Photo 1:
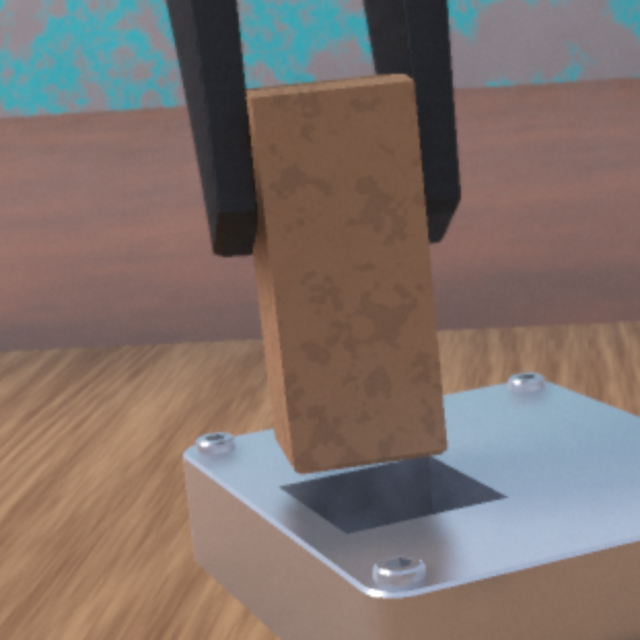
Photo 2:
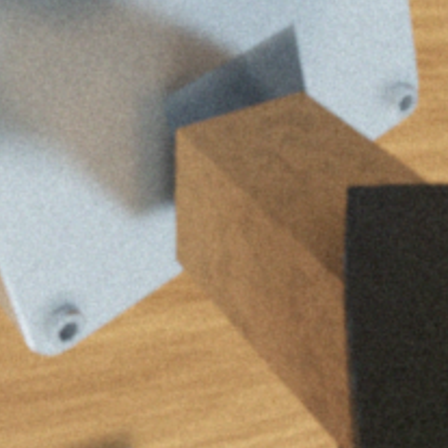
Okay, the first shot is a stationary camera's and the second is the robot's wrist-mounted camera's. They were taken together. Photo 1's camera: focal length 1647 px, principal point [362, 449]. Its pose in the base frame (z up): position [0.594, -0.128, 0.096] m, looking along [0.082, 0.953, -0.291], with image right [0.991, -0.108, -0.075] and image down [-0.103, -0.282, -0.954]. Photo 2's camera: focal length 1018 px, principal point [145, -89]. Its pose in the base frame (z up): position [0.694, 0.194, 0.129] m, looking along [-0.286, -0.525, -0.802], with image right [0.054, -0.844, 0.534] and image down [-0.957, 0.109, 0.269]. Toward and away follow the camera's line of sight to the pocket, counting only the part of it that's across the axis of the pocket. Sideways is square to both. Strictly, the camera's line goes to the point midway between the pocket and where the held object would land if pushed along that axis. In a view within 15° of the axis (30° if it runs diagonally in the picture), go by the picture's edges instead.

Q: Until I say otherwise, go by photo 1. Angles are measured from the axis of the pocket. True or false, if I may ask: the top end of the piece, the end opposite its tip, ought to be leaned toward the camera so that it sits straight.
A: True
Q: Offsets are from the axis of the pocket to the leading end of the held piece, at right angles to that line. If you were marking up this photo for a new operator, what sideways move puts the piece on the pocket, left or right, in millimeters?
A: Right, 4 mm
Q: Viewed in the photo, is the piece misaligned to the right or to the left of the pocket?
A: Left
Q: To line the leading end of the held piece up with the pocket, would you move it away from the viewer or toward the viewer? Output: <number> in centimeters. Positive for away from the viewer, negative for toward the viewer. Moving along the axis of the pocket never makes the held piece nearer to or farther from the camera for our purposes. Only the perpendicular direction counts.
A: -0.5
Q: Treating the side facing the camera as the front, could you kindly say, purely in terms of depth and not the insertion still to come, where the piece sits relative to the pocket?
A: Behind it
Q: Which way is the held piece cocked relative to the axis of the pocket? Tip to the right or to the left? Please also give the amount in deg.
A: Right, 1°
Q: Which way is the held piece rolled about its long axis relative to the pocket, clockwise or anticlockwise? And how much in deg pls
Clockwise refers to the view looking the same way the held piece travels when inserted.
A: Clockwise, 14°
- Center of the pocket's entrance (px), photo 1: [390, 491]
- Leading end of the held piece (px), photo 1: [358, 449]
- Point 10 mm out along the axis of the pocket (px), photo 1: [385, 426]
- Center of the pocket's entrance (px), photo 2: [244, 125]
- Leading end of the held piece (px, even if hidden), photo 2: [236, 171]
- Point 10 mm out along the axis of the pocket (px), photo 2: [285, 155]
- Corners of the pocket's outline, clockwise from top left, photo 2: [161, 100], [293, 22], [316, 148], [195, 229]
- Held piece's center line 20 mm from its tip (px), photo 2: [319, 246]
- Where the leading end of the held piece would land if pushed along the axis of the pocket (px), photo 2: [215, 154]
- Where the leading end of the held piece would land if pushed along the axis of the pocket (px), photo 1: [361, 483]
